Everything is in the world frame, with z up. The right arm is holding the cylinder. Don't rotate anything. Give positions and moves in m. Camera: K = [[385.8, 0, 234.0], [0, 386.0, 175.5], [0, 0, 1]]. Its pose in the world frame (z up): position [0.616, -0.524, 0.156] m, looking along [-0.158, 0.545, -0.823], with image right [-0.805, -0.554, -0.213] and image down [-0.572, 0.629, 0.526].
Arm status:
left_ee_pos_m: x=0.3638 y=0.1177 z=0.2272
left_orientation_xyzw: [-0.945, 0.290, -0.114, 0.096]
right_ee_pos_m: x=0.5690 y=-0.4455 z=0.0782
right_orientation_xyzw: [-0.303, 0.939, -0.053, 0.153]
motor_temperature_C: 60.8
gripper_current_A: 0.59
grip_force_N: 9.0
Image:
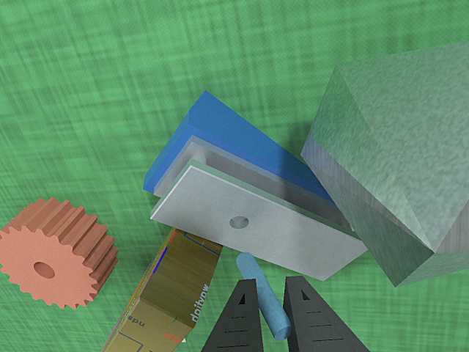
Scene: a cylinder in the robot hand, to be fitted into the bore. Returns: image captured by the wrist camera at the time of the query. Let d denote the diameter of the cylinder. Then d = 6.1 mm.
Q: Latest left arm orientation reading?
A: [-0.945, 0.290, -0.114, 0.096]
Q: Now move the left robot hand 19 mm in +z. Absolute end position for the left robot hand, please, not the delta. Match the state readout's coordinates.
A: x=0.3638 y=0.1177 z=0.2462
